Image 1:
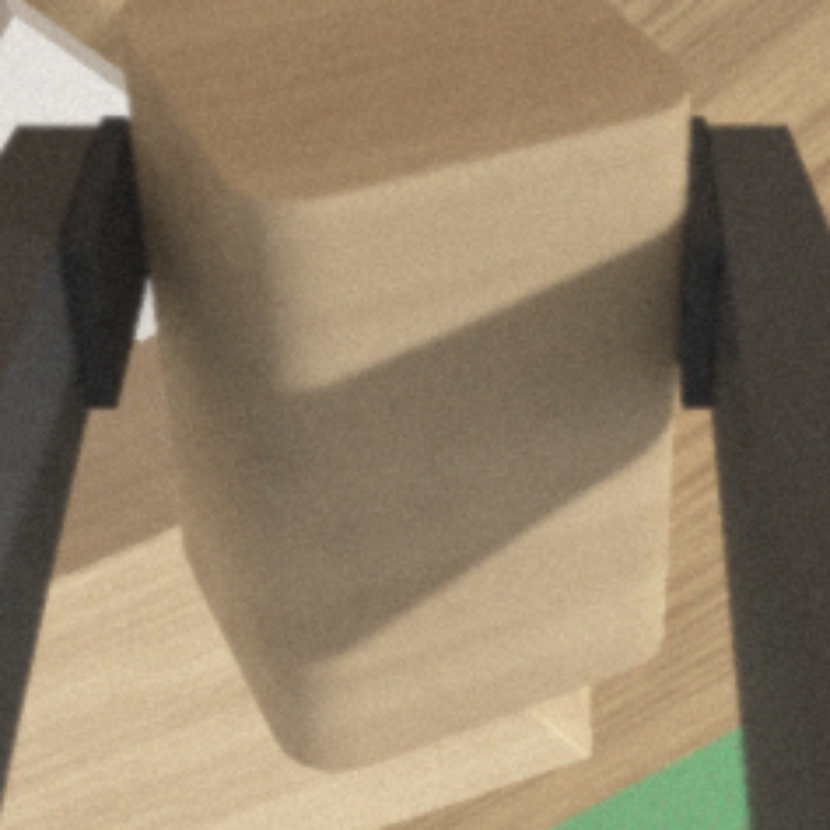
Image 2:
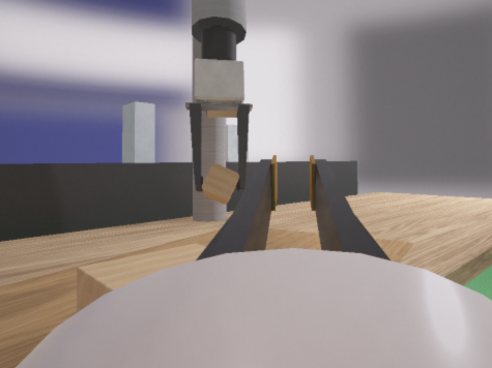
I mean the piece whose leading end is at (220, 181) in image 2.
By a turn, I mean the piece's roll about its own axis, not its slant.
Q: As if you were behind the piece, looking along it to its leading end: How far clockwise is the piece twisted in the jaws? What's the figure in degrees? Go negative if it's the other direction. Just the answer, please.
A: -26
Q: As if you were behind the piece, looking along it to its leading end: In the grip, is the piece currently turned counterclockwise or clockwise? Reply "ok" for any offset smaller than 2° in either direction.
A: counterclockwise
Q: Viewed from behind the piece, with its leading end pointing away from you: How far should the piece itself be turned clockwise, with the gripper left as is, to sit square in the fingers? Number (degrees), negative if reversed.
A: 26
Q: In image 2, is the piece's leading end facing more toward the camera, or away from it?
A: toward
